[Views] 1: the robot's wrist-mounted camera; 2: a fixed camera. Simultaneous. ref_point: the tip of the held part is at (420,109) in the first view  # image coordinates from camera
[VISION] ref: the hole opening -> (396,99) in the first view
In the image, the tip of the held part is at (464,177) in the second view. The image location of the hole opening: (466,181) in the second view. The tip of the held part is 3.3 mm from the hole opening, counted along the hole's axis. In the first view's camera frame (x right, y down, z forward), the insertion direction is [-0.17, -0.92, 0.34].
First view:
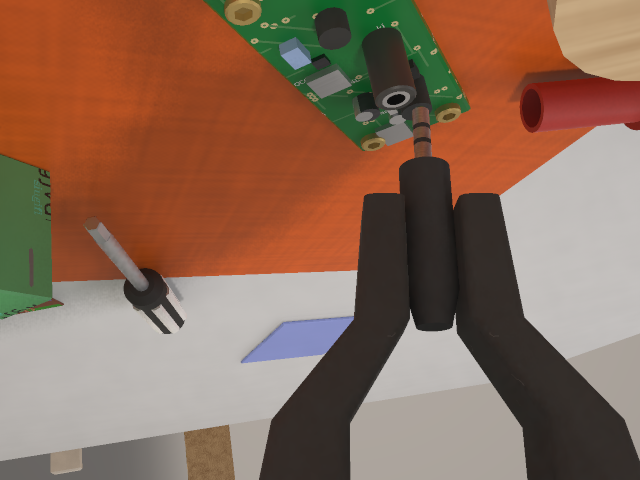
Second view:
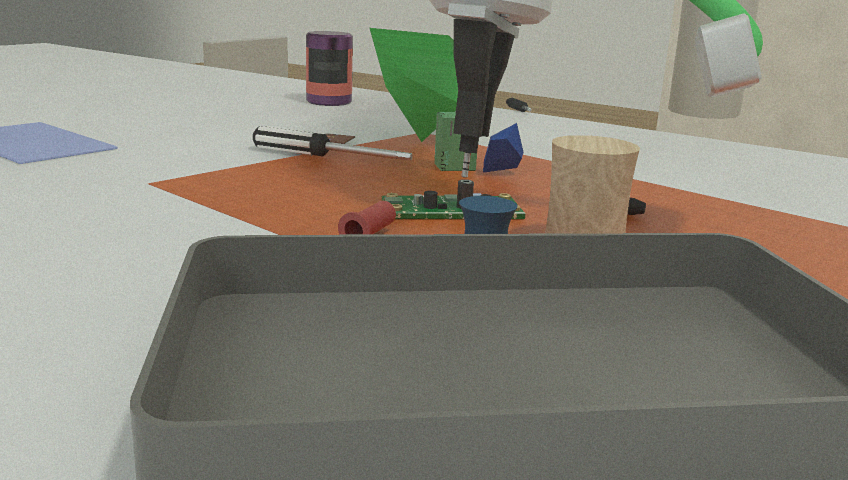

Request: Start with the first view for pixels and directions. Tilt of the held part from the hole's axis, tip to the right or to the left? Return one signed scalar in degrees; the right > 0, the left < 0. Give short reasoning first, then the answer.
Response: Tip at (420,109)
30 mm back along its center line: (428,243)
If it were straight, that would be at (455,242)
The difference has a component of 25.7 px to the left
At about 5.32 px/mm, that's 25.7 / 5.32 = 4.8 mm
Its rear end leans asin(4.8 / 30) = 9° that way, so its tip points to the right
Final answer: 9

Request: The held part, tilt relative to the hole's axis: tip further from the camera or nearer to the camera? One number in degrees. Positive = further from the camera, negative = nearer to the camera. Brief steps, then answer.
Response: If it were straight, the held part would be seen about 60° from end-on
It's seen about 56° from end-on
Its rear end leans 60 - 56 = 4° nearer to the camera, so its tip points further from the camera
Final answer: 4
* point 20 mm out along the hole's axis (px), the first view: (417,184)
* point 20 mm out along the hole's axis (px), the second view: (468,145)
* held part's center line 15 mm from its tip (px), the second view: (468,150)
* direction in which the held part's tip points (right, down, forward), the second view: [-0.13, 0.98, 0.18]
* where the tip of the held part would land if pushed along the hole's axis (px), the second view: (464,183)
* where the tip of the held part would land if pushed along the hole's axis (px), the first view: (416,96)

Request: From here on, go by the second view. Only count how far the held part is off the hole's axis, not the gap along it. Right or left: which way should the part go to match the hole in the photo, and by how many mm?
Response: Right, 1.0 mm

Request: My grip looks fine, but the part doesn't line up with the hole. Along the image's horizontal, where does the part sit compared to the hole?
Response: To the left of it.

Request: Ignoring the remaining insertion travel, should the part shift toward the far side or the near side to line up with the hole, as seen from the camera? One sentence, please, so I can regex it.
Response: It should shift toward the far side.

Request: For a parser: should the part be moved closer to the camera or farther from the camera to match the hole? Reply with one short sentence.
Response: It should be moved farther from the camera.
